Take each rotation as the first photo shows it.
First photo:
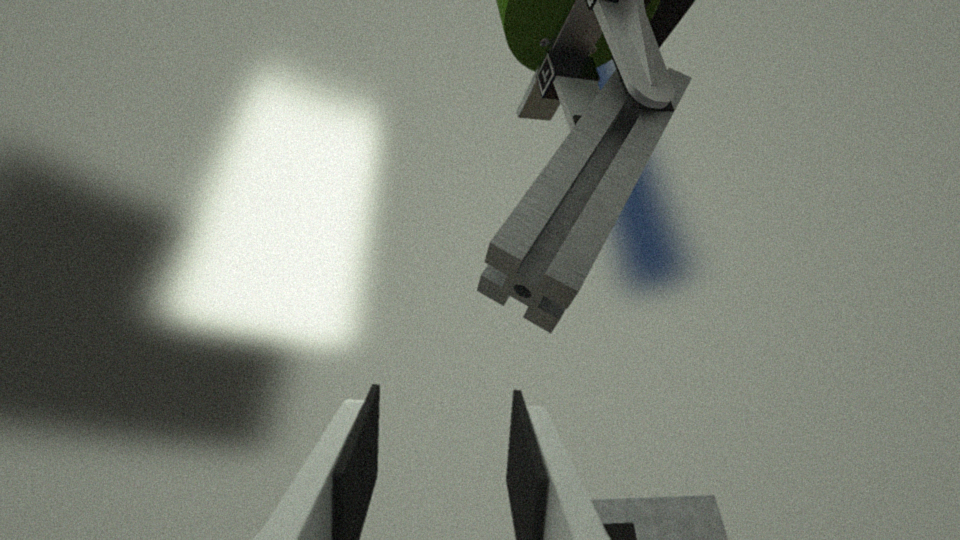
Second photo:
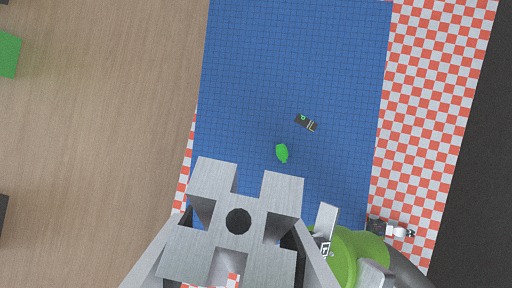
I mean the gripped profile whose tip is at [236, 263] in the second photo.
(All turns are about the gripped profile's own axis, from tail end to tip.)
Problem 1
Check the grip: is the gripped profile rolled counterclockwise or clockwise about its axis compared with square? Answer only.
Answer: Counterclockwise
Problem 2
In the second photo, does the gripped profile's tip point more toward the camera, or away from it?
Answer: Away
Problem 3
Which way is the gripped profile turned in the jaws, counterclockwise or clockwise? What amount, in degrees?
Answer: 10.2° counterclockwise
